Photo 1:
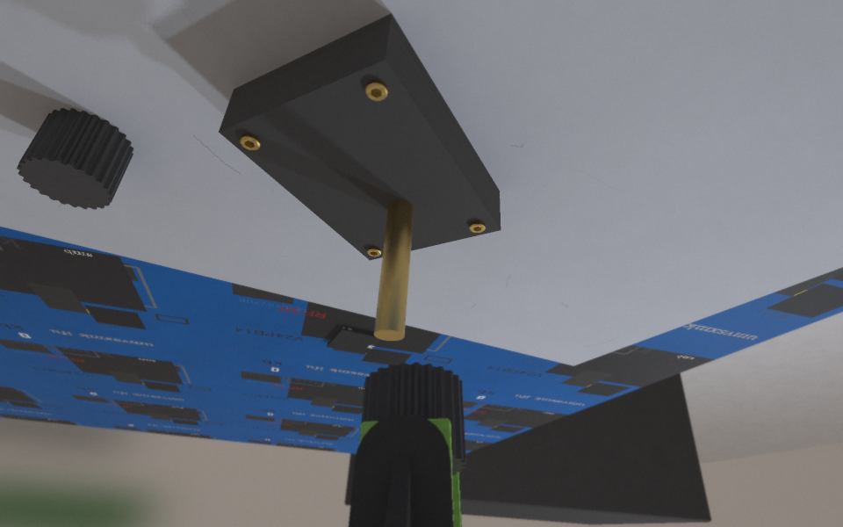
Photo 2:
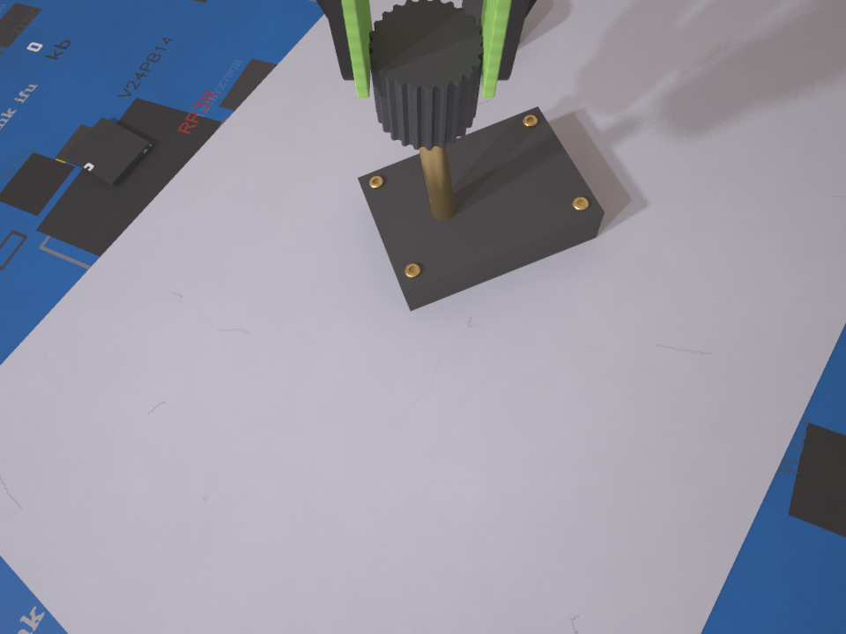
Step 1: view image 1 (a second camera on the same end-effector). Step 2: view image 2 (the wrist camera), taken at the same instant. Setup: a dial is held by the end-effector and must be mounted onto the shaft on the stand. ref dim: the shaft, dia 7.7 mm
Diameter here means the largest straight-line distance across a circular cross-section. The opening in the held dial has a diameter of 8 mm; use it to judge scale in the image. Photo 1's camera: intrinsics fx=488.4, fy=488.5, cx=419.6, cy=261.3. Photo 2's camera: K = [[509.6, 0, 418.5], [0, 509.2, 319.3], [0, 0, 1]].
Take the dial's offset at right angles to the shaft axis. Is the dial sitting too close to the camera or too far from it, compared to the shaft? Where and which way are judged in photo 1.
Too close

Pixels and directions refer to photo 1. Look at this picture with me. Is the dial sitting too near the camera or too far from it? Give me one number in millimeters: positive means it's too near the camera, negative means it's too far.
+2 mm

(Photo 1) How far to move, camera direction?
2 mm away from the camera.

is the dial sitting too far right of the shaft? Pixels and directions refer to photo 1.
yes

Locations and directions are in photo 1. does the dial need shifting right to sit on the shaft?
no

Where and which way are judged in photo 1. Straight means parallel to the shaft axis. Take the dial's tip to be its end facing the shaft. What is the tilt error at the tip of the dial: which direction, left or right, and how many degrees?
Left, 2.4°

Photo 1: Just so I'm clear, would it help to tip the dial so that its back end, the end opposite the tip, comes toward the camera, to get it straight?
No

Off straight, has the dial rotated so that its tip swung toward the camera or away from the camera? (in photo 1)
Away from the camera
